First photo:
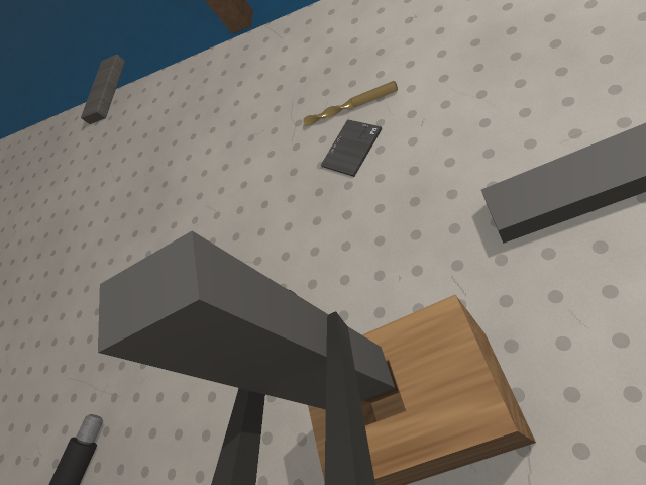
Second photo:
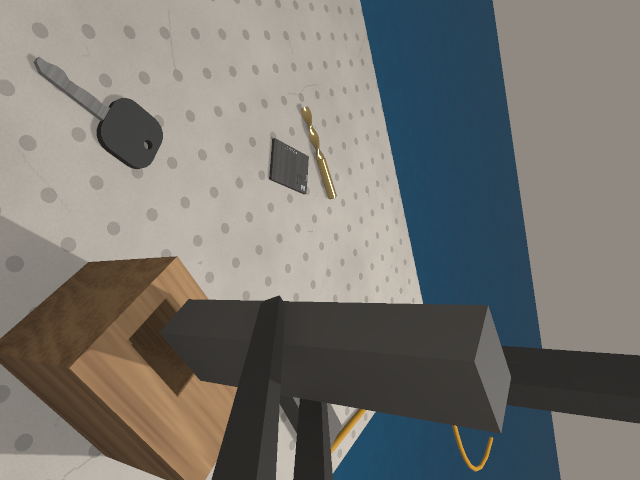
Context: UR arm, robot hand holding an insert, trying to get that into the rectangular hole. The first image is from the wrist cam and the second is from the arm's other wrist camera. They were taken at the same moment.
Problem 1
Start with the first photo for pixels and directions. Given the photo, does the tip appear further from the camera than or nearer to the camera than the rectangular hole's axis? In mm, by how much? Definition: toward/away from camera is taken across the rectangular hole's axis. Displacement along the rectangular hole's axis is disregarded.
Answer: Further, 1.4 mm
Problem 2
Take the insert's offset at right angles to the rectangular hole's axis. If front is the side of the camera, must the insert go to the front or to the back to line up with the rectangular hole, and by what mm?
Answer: To the front, 1.4 mm.
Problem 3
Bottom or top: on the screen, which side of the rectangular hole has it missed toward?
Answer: top
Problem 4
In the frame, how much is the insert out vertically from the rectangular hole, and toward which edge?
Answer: 5.0 mm, toward the top edge
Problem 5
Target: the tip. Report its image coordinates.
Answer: [357, 379]
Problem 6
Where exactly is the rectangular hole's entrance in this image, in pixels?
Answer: [361, 398]
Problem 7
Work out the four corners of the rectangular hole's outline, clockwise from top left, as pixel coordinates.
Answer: [322, 387], [387, 360], [404, 411], [334, 437]
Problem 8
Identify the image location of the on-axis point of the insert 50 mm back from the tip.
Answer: [269, 342]
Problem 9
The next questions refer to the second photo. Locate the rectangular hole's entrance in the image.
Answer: [172, 347]
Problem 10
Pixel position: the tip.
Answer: [194, 340]
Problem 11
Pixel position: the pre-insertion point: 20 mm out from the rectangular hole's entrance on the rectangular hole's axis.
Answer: [218, 352]
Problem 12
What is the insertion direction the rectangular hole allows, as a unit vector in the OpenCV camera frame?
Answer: [-0.81, 0.06, 0.58]
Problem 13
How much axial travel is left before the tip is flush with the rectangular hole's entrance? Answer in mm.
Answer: 3.9 mm
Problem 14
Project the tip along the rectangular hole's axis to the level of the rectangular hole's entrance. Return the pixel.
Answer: [185, 339]
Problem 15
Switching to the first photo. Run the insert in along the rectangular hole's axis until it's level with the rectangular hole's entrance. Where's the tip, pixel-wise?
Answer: [362, 381]
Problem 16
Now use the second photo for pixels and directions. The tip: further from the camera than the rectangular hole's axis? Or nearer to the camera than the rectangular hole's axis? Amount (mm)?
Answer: Further, 4.4 mm
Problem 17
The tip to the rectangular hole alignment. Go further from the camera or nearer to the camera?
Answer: Nearer
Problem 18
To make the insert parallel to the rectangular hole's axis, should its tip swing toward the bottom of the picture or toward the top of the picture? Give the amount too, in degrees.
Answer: 0°
